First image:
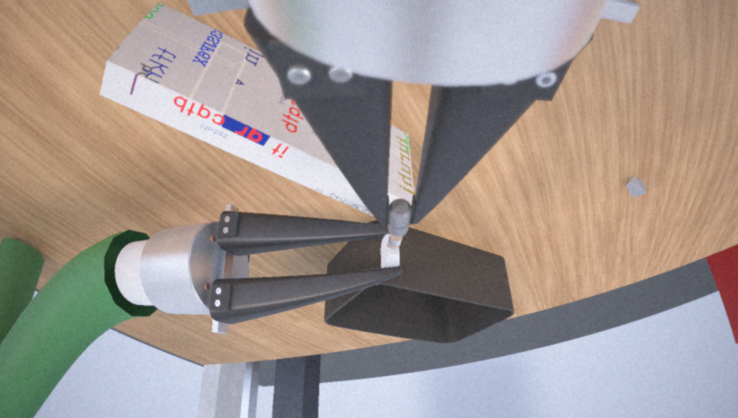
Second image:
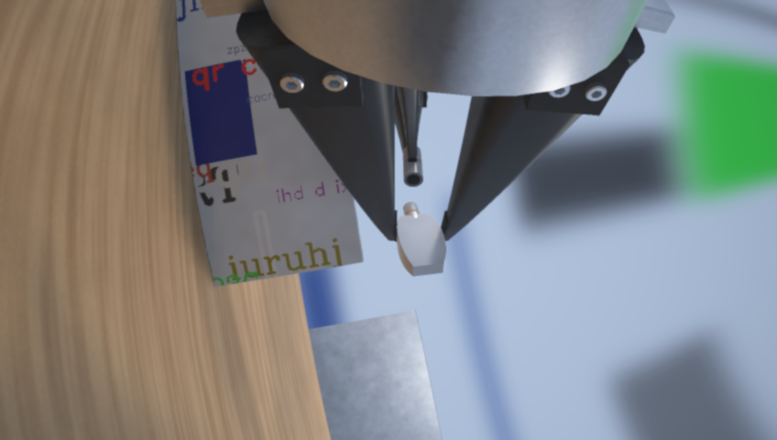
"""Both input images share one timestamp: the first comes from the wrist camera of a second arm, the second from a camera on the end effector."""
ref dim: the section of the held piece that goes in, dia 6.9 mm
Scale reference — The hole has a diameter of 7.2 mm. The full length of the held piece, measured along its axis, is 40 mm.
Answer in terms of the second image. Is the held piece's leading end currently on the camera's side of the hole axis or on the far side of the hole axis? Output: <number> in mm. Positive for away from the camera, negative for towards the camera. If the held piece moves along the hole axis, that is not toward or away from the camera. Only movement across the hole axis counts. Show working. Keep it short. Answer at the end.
The second image: leading end at [410, 207], hole at [413, 179]
The first image: leading end at [396, 236], hole at [398, 227]
Let g be the gap along the axis, d the offset away from the second image's camera, and s the offset to the right in the second image
s ≈ -2.3 mm
In the second image it looks 12.7 mm out along the axis: 0.66 g + 0.75 d + 0.01 s = 12.7
In the first image it looks -0.4 mm across the axis (right is positive): 1.0 d + 0.08 s = -0.4
Solving: g = 19.5 mm, d = -0.2 mm
=> -0.2
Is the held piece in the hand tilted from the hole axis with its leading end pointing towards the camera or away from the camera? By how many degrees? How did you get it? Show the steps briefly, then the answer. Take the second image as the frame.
Leading end at [410, 207]
30 mm back along its center line: [423, 251]
If it were straight, that would be at [412, 258]
The difference has a component of 5.0 px towards the camera
At about 1.49 px/mm, that's 5.0 / 1.49 = 3.4 mm
Its rear end leans asin(3.4 / 30) = 7° that way, so its leading end points away from the camera
=> away, 7 deg
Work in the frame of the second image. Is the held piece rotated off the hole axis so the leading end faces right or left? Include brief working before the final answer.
Leading end at [410, 207]
30 mm back along its center line: [423, 251]
If it were straight, that would be at [412, 258]
The difference has a component of 11.3 px right
At about 2.41 px/mm, that's 11.3 / 2.41 = 4.7 mm
Its rear end leans asin(4.7 / 30) = 9° that way, so its leading end points left
=> left
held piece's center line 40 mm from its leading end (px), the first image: [386, 266]
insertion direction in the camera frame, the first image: [-0.03, -0.40, -0.92]
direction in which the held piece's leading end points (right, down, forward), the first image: [0.10, -0.53, -0.84]
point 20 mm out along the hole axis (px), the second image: [414, 208]
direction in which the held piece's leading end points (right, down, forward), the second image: [-0.14, -0.63, 0.76]
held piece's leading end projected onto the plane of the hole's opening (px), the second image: [408, 179]
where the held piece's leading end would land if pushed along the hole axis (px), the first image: [397, 222]
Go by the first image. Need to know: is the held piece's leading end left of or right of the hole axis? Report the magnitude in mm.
left, 0.4 mm
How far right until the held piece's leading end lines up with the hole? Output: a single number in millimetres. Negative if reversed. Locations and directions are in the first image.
+0.4
